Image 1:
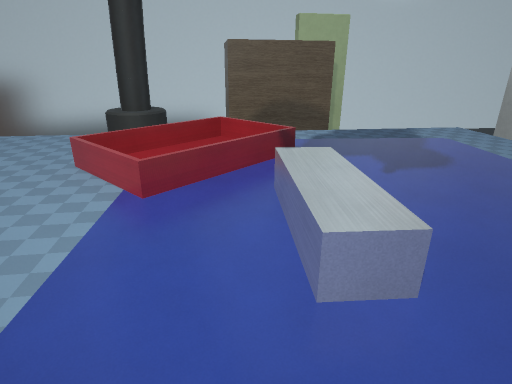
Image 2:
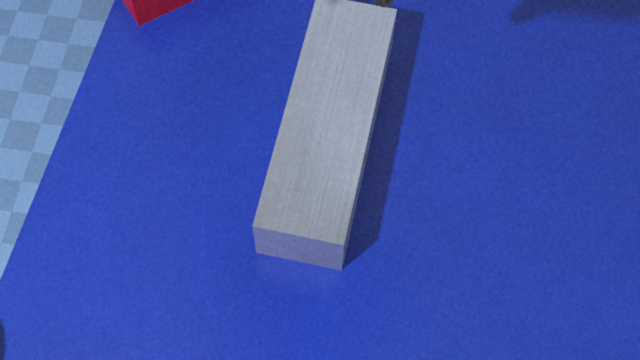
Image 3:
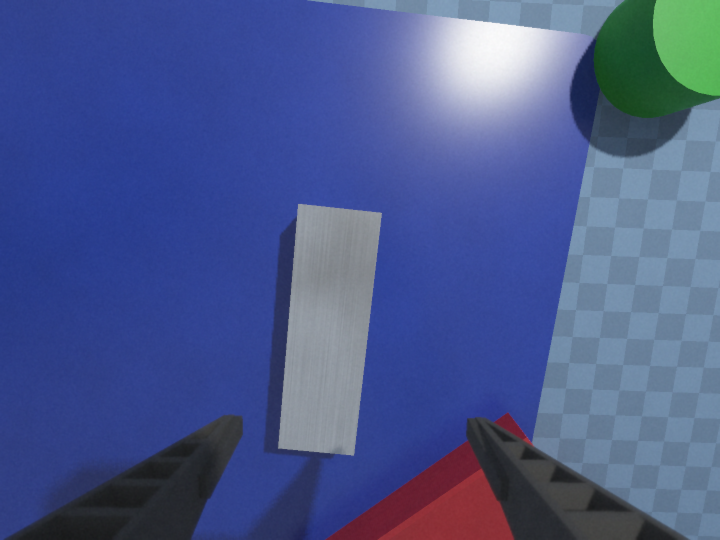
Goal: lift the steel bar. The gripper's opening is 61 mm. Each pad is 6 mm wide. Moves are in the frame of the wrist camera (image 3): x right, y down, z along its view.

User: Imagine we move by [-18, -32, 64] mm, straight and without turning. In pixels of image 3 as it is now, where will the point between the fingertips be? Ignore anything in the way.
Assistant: [316, 295]

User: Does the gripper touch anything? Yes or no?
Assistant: No

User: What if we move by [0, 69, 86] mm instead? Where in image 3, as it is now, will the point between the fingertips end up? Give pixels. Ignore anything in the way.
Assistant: [357, 494]
